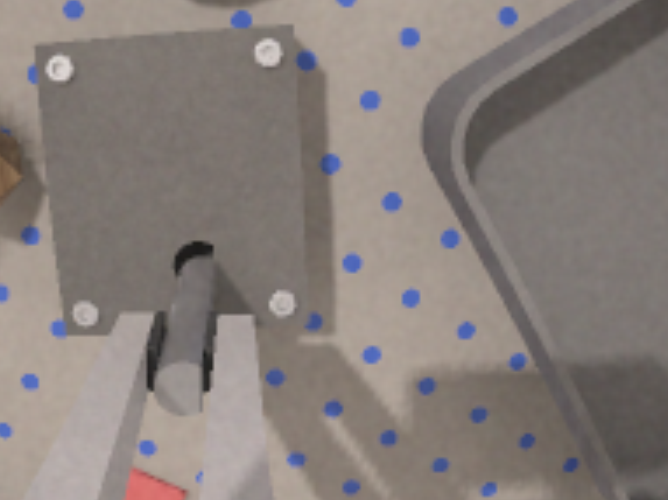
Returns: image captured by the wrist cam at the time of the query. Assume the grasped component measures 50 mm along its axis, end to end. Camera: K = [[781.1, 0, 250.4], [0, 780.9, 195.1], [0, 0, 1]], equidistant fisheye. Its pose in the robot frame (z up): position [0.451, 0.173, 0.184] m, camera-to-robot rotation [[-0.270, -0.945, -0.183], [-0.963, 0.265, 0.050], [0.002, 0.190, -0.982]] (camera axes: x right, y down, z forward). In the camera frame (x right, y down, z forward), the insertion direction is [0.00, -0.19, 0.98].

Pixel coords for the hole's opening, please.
[198, 265]
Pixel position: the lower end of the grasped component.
[201, 277]
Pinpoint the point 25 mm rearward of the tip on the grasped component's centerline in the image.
[194, 324]
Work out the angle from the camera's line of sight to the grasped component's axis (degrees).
20
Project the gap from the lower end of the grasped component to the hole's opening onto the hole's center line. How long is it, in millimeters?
Can't tell exactly from this far: about 0 to 16 mm. A closer look would settle it.
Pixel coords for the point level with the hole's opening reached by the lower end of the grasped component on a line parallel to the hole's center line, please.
[202, 275]
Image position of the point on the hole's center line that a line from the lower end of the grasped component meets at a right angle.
[198, 267]
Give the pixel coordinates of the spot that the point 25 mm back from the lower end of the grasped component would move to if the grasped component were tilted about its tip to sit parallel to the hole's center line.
[193, 317]
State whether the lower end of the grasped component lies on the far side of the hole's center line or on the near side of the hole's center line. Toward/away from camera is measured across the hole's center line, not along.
far side
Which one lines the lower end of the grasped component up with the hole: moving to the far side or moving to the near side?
near side
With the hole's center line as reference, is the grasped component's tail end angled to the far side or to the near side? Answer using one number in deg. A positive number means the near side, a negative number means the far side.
-3
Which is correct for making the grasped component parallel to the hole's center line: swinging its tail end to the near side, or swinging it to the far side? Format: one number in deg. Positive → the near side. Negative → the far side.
3
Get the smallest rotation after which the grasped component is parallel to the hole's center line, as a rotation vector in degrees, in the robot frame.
[1, 3, 0]
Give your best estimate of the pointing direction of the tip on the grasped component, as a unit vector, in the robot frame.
[0.05, -0.01, -1.00]
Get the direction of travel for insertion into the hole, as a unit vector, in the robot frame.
[0.00, 0.00, -1.00]
